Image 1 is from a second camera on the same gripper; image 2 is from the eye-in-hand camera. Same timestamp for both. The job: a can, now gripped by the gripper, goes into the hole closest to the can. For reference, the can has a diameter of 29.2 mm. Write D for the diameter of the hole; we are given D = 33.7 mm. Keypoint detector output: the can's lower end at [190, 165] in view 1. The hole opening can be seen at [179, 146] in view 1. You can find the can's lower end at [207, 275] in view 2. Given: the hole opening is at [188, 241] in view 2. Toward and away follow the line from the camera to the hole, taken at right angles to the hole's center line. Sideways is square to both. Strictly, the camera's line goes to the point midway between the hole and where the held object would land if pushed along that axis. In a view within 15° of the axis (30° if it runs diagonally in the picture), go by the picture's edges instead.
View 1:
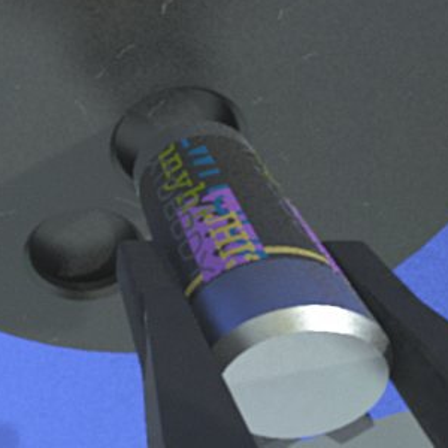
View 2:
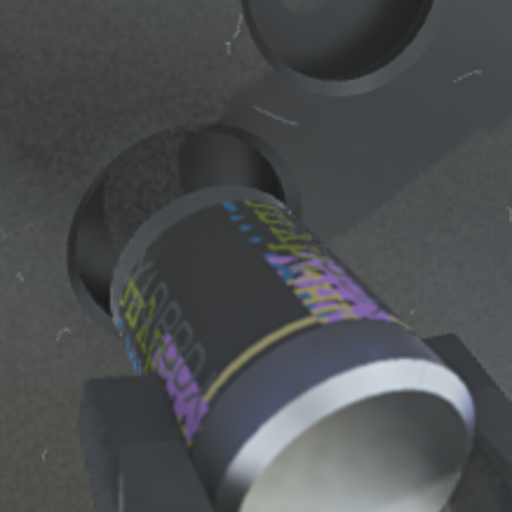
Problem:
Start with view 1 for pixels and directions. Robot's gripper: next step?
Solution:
It's lined up and straight, so push it straight in.
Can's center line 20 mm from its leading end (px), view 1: [222, 229]
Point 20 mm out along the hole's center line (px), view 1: [206, 202]
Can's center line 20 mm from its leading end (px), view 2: [256, 347]
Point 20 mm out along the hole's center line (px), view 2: [234, 304]
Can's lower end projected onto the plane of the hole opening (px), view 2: [188, 249]
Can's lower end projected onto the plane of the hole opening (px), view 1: [179, 142]
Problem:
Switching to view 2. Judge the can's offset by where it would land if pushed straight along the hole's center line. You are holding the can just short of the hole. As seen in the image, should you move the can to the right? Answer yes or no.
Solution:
Yes
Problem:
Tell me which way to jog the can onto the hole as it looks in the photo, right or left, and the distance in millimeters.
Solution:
Right, 0.7 millimeters
